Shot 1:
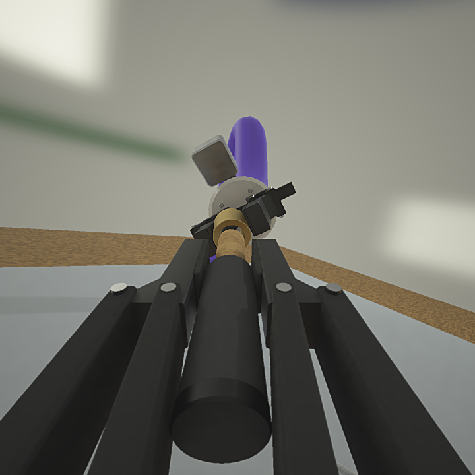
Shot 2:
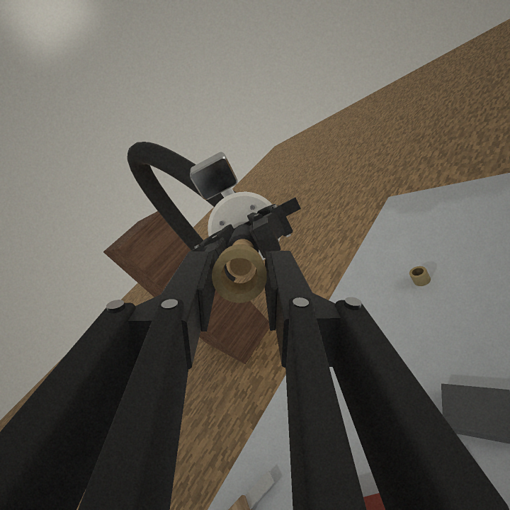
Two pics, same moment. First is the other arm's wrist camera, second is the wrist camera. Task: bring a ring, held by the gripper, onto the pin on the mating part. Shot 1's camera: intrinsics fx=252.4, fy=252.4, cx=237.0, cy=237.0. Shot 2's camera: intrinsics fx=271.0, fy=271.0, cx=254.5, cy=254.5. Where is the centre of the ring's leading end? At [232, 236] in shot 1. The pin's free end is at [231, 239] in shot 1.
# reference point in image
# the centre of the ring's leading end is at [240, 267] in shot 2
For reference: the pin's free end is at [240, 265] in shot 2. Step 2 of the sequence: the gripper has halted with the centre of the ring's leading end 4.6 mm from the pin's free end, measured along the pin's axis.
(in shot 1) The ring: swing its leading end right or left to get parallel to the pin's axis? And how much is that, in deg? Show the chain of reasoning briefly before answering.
Leading end at [232, 236]
10 mm back along its center line: [231, 230]
If it were straight, that would be at [232, 231]
The difference has a component of 0.9 px left
At about 1.58 px/mm, that's 0.9 / 1.58 = 0.6 mm
Its tail end leans asin(0.6 / 10) = 3° that way, so its leading end points right
Final answer: left, 3 degrees
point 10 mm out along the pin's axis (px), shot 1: [231, 233]
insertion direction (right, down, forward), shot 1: [0.00, 0.38, -0.93]
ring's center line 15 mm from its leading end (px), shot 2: [239, 274]
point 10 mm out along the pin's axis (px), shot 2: [240, 270]
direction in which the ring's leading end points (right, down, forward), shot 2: [-0.04, -0.14, 0.99]
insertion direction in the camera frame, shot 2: [-0.02, -0.21, 0.98]
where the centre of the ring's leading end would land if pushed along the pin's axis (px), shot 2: [240, 265]
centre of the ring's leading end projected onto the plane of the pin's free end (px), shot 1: [231, 239]
